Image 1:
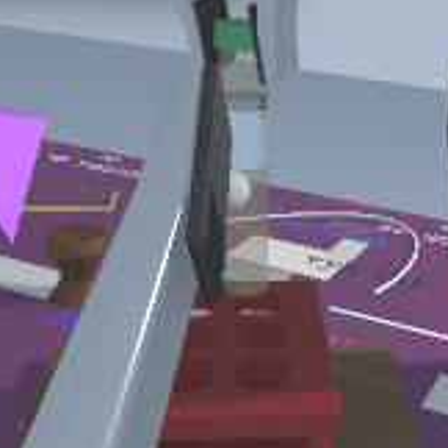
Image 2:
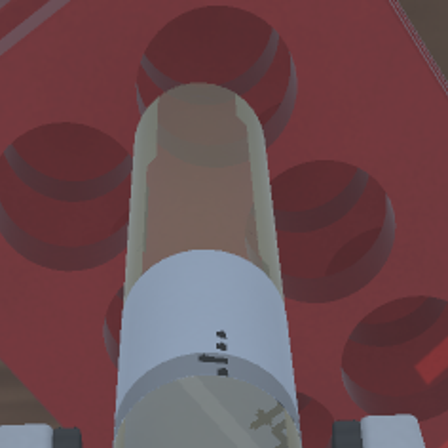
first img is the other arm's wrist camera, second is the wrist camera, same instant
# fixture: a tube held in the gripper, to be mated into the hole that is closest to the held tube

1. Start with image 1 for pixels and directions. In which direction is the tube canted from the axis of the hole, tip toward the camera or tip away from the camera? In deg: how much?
Toward, 1°

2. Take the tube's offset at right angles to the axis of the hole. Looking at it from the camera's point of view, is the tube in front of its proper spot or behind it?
front

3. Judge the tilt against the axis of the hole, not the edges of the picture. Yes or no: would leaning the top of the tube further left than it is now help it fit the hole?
no

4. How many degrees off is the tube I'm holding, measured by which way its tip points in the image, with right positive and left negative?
2°
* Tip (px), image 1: [246, 288]
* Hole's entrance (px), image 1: [258, 303]
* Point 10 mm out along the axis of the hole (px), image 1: [259, 276]
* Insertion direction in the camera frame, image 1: [-0.06, 0.95, 0.30]
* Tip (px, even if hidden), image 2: [199, 145]
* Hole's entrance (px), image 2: [216, 89]
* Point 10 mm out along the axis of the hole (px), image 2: [221, 118]
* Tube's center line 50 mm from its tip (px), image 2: [204, 352]
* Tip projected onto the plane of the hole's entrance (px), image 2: [196, 125]
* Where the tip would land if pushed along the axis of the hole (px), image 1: [245, 305]

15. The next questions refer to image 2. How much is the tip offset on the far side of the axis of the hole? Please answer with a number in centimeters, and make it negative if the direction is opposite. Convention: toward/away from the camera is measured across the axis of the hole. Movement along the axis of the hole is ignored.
+0.4
